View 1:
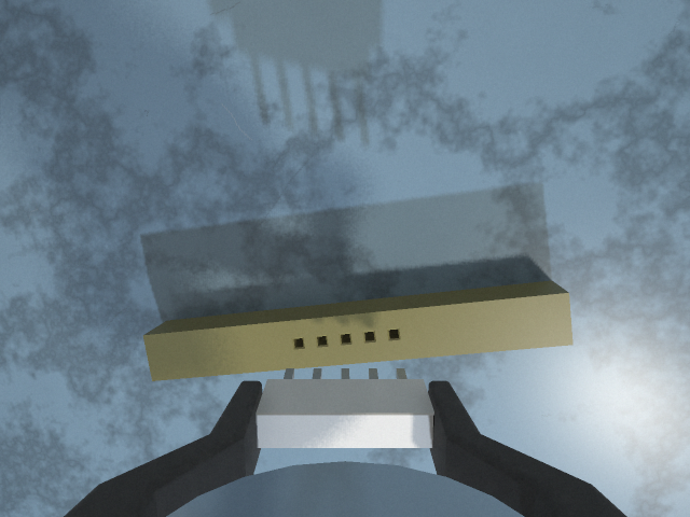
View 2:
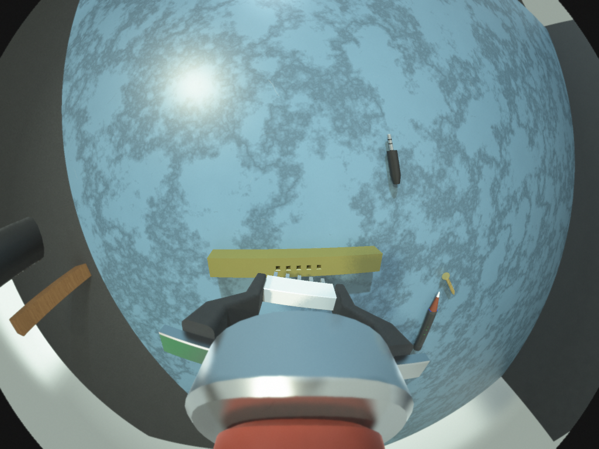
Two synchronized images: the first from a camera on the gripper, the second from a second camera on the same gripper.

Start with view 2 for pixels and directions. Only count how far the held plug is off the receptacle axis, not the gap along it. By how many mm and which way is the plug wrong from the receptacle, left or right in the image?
1.1 mm left
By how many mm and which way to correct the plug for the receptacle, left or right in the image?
1.1 mm right
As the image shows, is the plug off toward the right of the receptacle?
No
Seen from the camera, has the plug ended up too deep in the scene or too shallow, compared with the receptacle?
Too shallow
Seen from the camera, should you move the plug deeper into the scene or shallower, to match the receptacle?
Deeper
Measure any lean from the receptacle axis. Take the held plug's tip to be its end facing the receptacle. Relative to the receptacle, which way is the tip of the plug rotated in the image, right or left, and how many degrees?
Right, 5 degrees
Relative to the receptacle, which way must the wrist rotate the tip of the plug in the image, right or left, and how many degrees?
Left, 5 degrees
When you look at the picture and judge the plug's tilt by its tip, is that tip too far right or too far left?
The tip is too far right.
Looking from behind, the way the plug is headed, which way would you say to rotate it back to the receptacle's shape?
Counterclockwise.
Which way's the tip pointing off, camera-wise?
Away from the camera.
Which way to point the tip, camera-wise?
Toward the camera.
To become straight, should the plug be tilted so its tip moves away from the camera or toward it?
It should be tilted so its tip moves toward the camera.
